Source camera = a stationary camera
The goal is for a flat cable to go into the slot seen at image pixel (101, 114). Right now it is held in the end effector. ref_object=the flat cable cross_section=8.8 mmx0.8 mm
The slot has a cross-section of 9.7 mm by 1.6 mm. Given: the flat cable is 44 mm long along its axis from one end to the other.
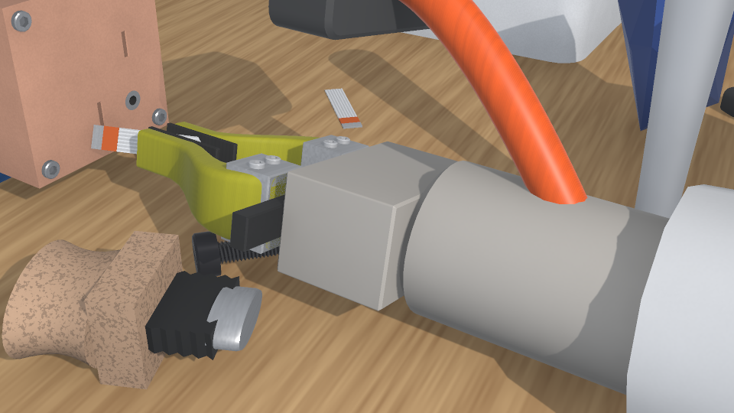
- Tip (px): (92, 136)
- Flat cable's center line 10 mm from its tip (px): (118, 139)
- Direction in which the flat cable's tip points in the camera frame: [-0.98, -0.12, 0.16]
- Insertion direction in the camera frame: [-0.84, -0.28, 0.46]
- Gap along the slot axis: 1.5 mm
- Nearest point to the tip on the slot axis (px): (104, 115)
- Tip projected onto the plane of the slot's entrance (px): (90, 135)
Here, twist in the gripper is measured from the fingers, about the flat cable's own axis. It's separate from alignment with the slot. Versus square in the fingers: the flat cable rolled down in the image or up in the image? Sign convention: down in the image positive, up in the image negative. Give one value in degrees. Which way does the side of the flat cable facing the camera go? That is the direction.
-16.6
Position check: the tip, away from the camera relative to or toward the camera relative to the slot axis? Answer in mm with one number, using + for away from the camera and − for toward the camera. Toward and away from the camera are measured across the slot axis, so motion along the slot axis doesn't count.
-1.8
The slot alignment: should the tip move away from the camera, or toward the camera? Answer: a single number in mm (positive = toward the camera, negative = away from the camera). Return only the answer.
-1.8
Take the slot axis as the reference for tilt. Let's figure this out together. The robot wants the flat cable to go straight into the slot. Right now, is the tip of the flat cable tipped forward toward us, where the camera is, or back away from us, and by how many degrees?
Forward toward us, 17.9 degrees.
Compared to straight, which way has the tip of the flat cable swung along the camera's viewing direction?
Toward the camera
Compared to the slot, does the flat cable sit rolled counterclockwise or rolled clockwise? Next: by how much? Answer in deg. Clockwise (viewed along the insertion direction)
30.3° clockwise
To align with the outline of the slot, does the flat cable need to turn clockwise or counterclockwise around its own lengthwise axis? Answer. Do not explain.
Counterclockwise
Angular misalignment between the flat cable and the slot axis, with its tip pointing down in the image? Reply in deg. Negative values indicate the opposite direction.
11.5
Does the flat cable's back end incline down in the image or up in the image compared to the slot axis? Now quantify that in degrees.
11.5° up
